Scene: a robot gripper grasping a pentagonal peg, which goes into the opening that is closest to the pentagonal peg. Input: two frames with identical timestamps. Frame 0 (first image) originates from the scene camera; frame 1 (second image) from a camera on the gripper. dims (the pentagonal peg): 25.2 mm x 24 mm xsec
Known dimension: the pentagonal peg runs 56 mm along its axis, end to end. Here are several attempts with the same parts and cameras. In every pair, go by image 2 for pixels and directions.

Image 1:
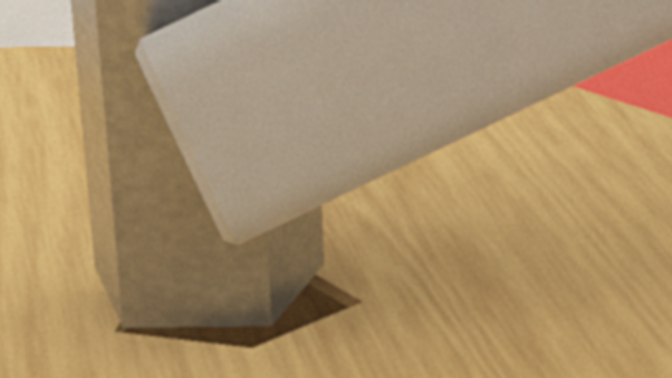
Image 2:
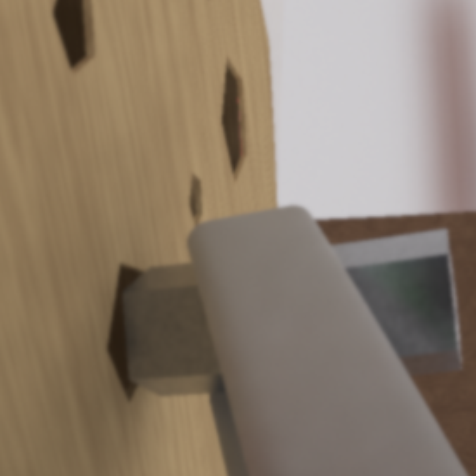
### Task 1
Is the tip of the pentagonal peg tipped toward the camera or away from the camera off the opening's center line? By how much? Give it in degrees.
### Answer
4° away
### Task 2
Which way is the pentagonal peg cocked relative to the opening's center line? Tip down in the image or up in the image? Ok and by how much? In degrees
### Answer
5° down
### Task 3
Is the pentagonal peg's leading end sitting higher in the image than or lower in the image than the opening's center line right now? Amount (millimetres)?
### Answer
0.8 mm lower
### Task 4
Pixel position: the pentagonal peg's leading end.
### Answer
(147, 332)
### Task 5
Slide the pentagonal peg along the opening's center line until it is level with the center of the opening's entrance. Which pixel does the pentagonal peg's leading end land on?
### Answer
(138, 332)
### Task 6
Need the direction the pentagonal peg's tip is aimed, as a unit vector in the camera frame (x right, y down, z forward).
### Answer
[-0.91, 0.17, 0.37]
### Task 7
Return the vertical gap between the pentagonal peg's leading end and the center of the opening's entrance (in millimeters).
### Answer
1.9

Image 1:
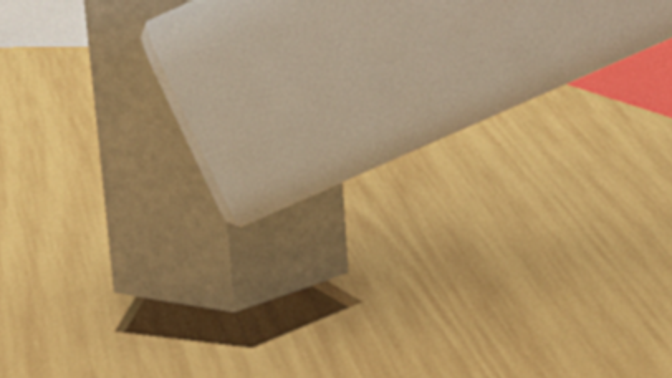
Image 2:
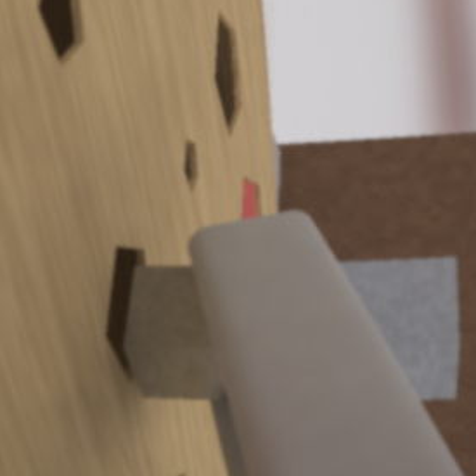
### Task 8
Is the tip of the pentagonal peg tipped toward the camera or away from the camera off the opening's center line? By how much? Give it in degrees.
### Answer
0°
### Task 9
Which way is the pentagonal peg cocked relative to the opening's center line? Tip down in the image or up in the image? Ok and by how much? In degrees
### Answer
0°
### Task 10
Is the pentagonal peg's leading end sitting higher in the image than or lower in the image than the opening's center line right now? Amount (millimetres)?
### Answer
3.5 mm lower
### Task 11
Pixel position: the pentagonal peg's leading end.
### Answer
(145, 327)
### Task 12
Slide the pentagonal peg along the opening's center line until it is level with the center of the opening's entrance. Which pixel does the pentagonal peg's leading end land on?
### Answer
(134, 327)
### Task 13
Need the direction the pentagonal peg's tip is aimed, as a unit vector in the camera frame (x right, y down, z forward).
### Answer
[-0.94, 0.07, 0.33]
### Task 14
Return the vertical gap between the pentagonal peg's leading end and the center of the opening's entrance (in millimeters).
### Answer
2.3

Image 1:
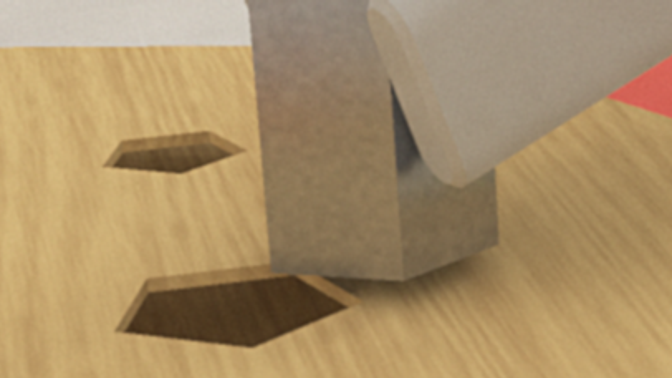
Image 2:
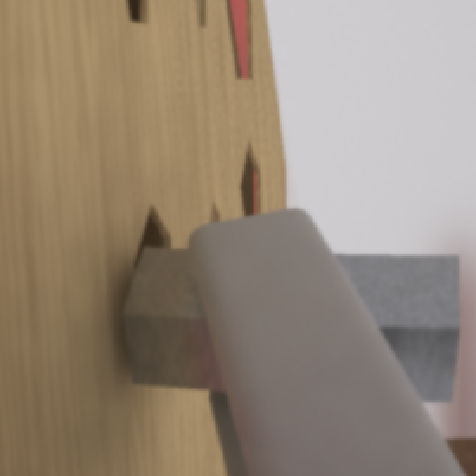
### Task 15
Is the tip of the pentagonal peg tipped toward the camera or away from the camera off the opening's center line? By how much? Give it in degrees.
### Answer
1° toward
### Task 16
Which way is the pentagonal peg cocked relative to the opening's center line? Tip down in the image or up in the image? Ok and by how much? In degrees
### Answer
3° up
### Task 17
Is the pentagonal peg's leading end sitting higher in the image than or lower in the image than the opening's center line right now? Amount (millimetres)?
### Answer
8.7 mm lower
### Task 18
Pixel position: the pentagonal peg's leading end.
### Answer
(144, 315)
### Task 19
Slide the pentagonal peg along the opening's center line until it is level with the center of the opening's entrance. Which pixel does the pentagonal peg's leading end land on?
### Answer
(131, 315)
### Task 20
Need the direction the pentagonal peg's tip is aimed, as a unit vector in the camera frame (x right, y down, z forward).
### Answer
[-0.94, 0.01, 0.33]
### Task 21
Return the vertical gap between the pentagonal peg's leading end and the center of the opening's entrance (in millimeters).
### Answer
2.5

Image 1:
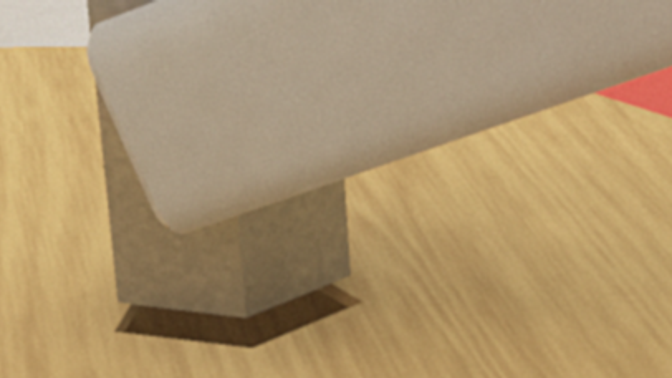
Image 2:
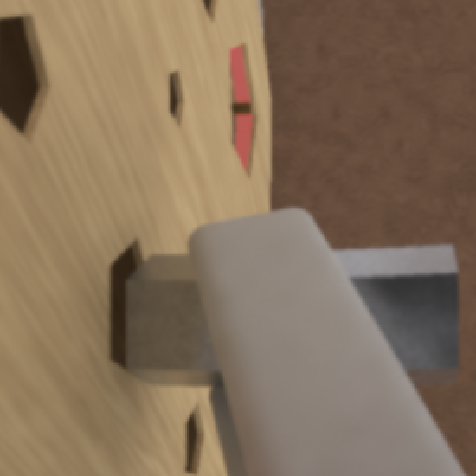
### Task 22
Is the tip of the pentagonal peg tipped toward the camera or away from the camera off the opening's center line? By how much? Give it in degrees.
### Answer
0°
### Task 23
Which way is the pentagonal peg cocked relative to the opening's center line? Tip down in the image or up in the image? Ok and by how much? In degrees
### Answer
0°
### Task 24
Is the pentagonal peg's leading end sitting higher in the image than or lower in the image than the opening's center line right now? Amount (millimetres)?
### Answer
2.3 mm lower
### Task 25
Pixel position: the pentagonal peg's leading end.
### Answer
(144, 321)
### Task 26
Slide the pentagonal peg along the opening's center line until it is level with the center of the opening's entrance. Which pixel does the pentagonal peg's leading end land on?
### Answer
(136, 321)
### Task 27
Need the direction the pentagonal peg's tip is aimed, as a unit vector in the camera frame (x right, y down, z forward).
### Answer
[-0.94, 0.07, 0.33]
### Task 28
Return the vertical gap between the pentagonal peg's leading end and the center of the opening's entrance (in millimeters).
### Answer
1.7
